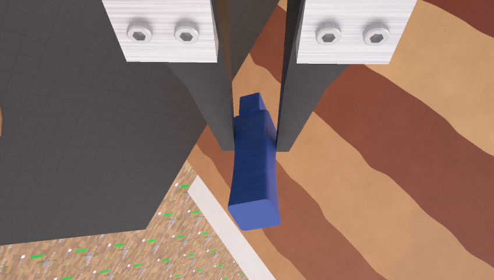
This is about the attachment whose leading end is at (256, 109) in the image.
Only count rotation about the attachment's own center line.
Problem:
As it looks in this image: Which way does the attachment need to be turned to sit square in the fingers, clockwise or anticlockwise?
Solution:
Clockwise
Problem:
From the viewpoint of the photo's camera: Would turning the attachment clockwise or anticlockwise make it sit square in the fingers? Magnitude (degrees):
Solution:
Clockwise, 18.7°
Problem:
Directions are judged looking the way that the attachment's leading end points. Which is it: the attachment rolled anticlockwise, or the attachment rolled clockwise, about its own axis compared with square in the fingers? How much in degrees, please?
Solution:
Anticlockwise, 18.7°
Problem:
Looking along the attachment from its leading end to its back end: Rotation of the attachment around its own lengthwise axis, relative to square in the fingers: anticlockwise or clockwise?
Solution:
Clockwise
